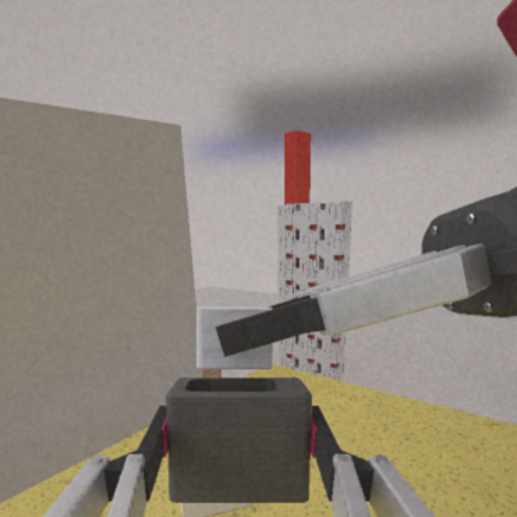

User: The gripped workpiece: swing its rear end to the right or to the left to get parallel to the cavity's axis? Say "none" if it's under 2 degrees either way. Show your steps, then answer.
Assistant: Leading end at (234, 365)
30 mm back along its center line: (234, 308)
If it were straight, that would be at (234, 308)
The difference has a component of 0.7 px to the right
At about 1.93 px/mm, that's 0.7 / 1.93 = 0.4 mm
Its rear end leans asin(0.4 / 30) = 1° that way, so its leading end points to the left
So: none

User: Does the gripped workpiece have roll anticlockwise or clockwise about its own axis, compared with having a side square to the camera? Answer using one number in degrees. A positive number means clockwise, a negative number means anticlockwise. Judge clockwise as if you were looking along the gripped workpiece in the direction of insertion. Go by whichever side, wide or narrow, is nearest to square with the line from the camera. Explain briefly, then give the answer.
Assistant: Across its leading end, its midline runs from (198, 365) to (270, 365)
Square to the camera, that would run from (198, 364) to (270, 365)
So it's rolled about 1° anticlockwise
So: -1

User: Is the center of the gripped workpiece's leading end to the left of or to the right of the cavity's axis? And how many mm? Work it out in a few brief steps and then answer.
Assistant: Leading end at (234, 365), cavity at (231, 384)
Gap along the axis ≈ 7.7 mm
Pushed straight in, it lands at (234, 379)
Its miss has a component of 3.0 px to the right
Scale that way ≈ 1.93 px/mm
Offset = 3.0 / 1.93 = 1.6 mm
So: 1.6 mm right

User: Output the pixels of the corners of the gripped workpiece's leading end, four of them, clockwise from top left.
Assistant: (200, 361), (268, 361), (272, 369), (196, 369)

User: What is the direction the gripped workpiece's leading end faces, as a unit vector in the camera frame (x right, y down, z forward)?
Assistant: [-0.01, 0.99, 0.16]

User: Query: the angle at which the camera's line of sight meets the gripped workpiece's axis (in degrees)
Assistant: 80

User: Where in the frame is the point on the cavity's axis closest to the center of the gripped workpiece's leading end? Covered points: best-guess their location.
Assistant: (231, 369)
